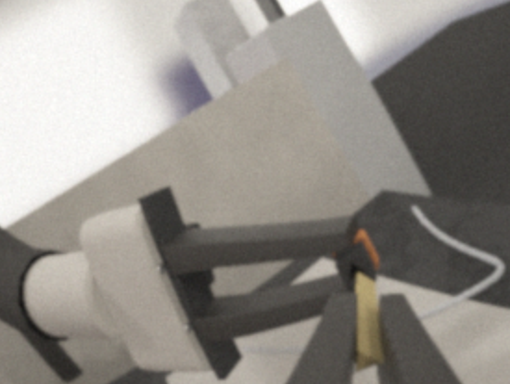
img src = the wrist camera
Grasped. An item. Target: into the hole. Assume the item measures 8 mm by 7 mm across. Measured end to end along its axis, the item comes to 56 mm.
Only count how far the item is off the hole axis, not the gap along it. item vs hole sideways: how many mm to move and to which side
2.6 mm, left
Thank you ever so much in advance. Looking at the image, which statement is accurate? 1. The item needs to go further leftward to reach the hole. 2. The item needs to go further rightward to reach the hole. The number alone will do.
1
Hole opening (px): [355, 272]
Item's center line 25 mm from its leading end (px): [363, 311]
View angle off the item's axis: 24 degrees
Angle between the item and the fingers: 1 degree
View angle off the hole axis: 22 degrees
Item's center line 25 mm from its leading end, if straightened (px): [364, 311]
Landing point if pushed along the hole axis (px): [362, 271]
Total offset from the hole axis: 2.6 mm
